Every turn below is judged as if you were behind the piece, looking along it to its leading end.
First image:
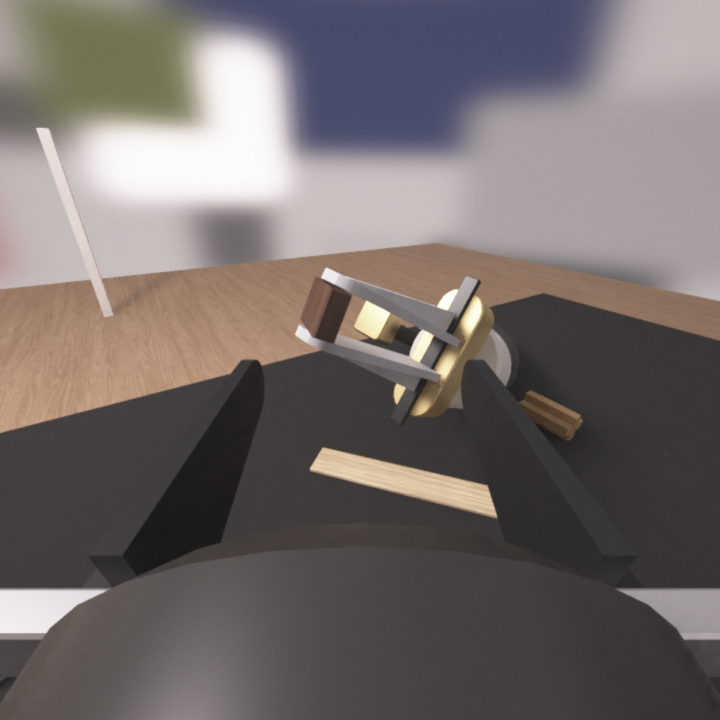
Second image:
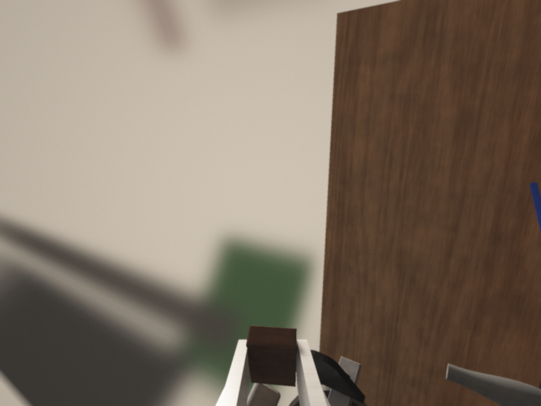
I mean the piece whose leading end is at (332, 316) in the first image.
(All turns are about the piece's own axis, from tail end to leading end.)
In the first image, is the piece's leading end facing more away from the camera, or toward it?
Toward

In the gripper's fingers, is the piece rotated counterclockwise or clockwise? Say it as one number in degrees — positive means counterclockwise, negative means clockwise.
-6
